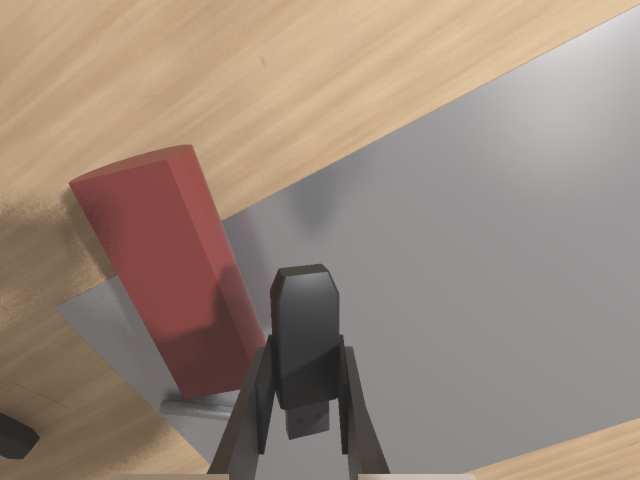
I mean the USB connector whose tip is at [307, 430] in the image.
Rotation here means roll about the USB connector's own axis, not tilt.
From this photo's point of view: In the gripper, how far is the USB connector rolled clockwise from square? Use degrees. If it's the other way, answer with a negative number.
-17

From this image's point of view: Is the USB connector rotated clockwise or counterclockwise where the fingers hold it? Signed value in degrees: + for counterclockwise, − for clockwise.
17

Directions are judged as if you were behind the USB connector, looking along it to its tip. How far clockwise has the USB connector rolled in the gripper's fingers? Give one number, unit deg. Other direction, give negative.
-17

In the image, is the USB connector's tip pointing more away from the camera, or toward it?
away

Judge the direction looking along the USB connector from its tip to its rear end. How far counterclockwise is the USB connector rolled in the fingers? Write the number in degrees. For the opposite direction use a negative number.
-17
